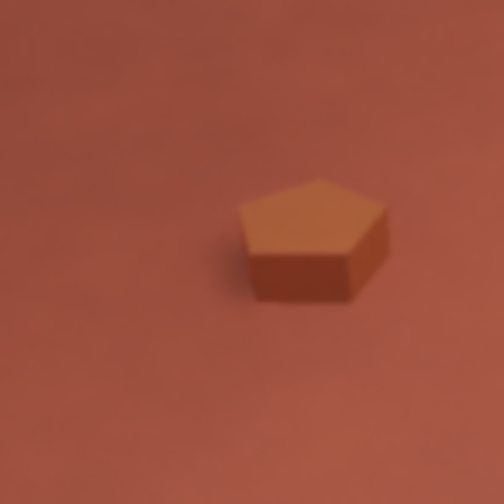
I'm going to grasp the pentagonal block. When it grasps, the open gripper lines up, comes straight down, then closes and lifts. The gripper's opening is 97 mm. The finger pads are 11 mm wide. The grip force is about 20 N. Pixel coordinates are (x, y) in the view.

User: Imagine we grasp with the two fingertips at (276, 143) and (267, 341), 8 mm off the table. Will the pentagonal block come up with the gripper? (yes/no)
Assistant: yes
